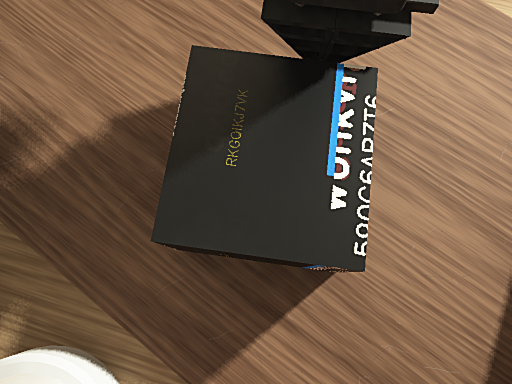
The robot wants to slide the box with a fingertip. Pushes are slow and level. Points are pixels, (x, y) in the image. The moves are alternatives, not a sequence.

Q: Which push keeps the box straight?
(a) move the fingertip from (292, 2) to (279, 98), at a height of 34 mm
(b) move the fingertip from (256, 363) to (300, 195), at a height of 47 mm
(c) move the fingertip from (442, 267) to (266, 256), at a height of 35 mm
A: (a)
